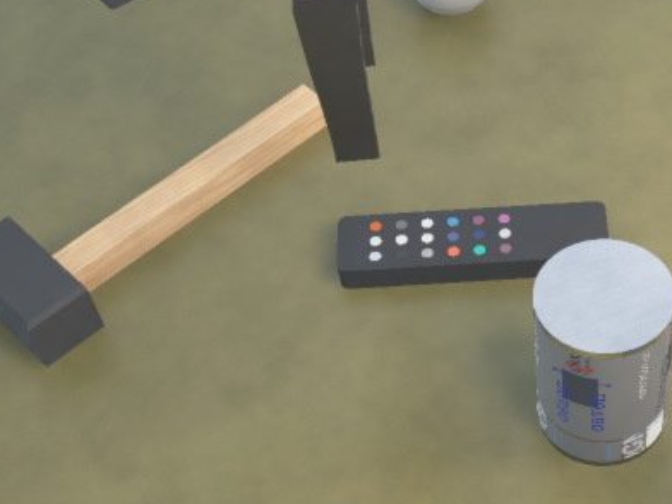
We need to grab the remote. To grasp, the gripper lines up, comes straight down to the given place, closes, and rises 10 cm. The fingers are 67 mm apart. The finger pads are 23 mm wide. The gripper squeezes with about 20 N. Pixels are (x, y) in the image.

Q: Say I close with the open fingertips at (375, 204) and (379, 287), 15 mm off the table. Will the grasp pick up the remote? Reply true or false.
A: true
